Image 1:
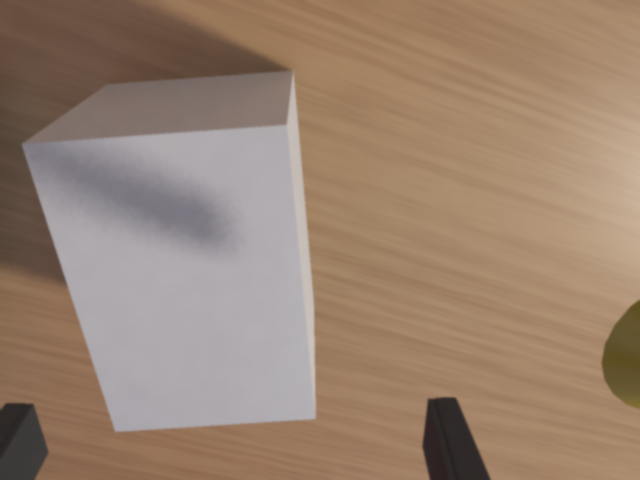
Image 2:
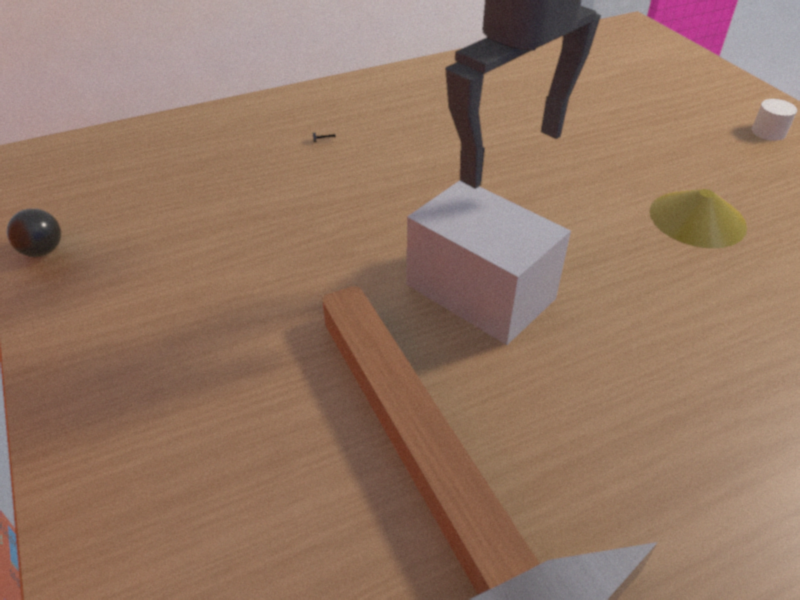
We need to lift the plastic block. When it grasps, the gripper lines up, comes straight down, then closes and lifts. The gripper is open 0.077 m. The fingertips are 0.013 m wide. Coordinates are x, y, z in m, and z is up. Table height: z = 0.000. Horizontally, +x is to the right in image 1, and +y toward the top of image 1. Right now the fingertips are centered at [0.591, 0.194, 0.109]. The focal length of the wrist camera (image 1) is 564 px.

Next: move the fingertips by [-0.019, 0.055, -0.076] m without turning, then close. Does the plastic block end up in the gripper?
No
